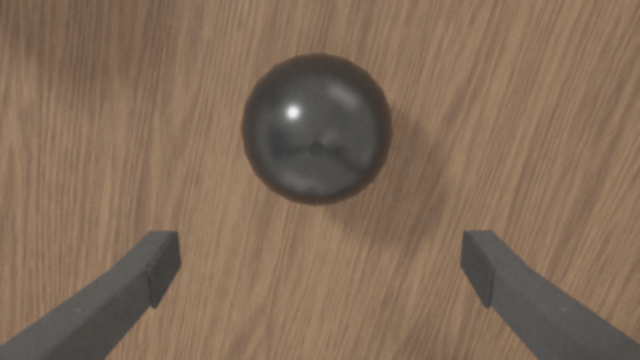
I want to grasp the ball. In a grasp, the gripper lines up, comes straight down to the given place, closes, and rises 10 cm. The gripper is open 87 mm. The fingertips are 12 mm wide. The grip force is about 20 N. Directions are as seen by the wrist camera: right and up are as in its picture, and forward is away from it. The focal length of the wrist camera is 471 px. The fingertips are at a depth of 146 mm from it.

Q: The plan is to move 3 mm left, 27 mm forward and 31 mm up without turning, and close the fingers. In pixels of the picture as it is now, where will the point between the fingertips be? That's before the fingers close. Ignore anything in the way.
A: (312, 152)

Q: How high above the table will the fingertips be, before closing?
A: 71 mm

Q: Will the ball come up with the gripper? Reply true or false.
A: false

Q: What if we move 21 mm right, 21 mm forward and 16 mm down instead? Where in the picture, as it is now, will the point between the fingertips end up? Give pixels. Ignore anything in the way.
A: (379, 284)

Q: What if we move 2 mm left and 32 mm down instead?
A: (313, 352)

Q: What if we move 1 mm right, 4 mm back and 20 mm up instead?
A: (322, 184)

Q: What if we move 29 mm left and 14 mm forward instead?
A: (234, 241)
